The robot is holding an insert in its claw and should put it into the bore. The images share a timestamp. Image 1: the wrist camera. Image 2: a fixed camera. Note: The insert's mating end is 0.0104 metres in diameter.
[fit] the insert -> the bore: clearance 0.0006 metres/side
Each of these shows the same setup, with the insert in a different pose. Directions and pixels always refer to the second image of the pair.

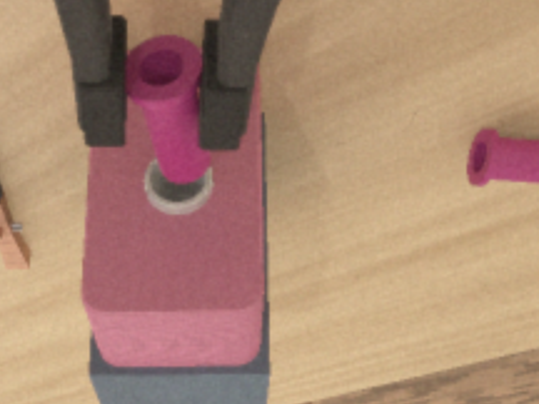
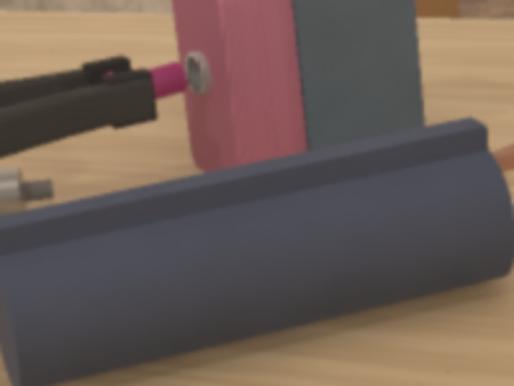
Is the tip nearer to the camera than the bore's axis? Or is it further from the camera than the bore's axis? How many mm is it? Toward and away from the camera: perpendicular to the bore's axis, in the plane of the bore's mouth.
1.7 mm further
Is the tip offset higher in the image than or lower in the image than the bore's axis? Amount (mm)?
0.4 mm higher
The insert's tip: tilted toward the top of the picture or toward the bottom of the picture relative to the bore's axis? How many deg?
2 deg up
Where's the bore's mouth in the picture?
(194, 74)

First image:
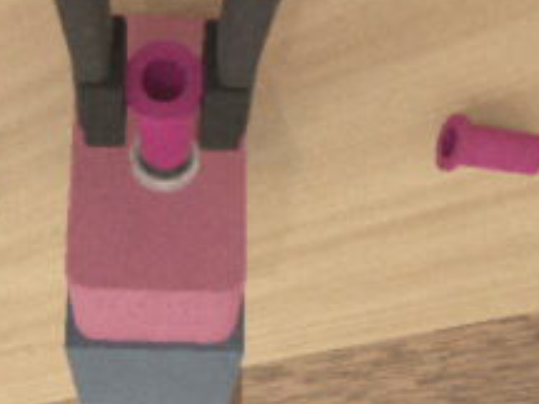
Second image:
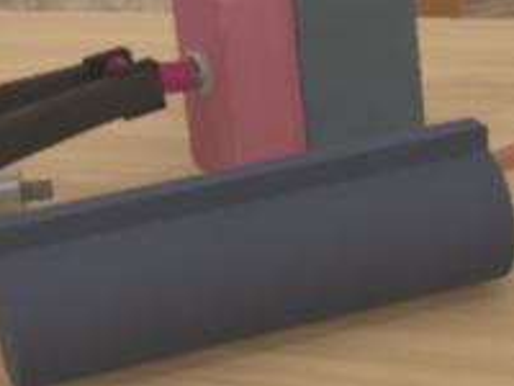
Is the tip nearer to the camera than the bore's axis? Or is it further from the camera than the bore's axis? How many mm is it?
0.0 mm
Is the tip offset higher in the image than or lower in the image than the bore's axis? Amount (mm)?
0.0 mm
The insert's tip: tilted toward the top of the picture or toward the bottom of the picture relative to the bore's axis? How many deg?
10 deg down
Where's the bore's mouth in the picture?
(194, 74)

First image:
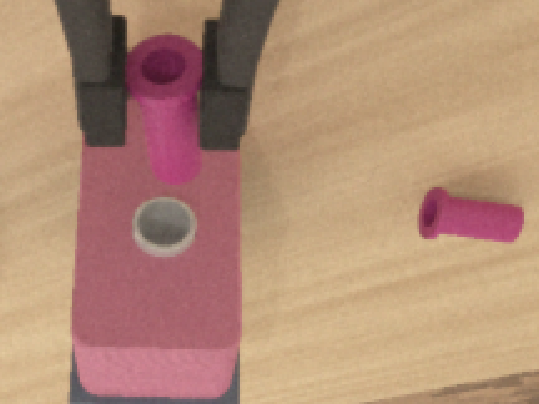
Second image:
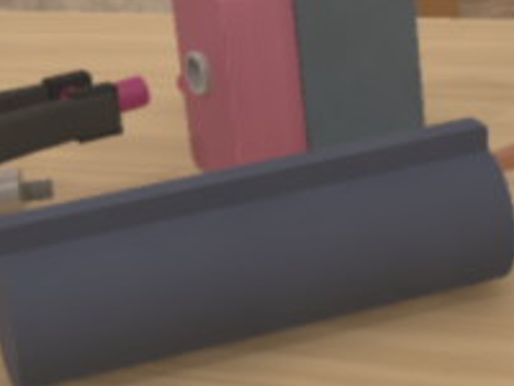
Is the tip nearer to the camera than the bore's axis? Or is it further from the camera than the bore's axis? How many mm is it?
2.5 mm further
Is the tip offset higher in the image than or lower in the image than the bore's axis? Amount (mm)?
1.1 mm lower
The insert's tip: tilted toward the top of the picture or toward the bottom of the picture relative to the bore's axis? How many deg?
2 deg up
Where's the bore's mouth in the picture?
(194, 74)
